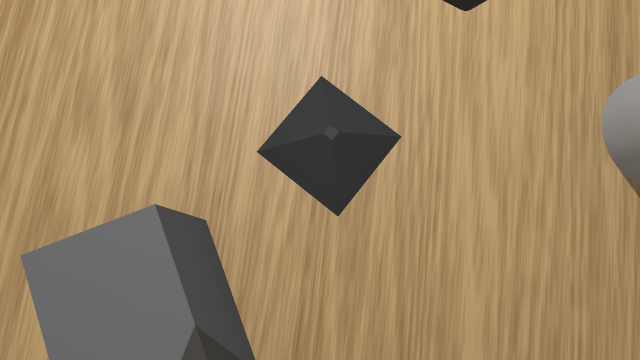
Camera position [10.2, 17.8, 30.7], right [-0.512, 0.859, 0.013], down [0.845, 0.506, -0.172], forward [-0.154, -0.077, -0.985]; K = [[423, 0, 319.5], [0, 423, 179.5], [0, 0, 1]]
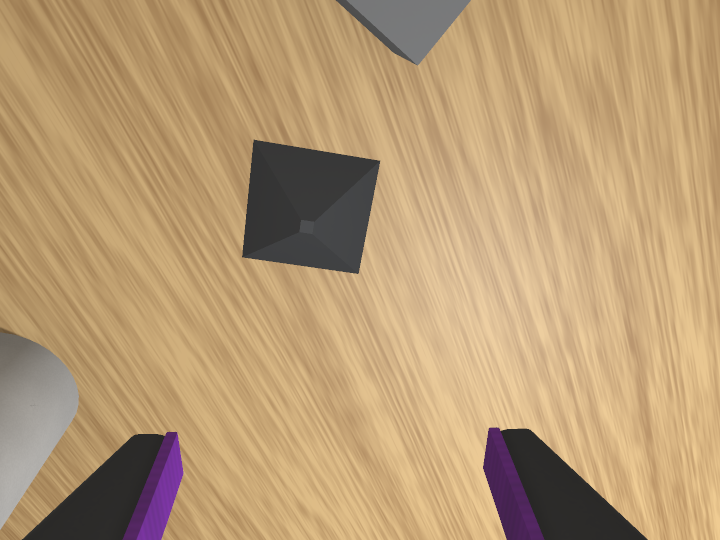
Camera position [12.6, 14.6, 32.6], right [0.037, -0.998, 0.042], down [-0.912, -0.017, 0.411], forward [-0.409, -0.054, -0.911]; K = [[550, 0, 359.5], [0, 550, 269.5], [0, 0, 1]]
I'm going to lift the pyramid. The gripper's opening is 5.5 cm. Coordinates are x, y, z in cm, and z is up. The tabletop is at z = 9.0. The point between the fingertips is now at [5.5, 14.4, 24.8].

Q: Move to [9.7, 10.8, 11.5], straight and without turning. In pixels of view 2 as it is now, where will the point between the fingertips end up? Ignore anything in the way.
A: [432, 112]

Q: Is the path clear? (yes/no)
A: yes
